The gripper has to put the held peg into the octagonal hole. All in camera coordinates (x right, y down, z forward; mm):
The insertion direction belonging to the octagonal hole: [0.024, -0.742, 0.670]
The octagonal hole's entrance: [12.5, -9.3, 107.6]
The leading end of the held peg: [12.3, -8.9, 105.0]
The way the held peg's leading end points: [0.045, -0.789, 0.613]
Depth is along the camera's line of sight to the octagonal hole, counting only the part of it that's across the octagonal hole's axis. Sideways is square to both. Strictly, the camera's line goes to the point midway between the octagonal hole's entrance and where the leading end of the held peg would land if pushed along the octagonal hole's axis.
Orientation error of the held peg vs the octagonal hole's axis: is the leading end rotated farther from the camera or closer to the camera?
closer
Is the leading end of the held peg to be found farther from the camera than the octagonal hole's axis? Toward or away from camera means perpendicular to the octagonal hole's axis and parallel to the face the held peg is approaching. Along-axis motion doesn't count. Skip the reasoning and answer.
no
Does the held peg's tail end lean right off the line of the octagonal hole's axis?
no
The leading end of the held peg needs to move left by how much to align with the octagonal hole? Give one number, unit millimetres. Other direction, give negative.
0.1
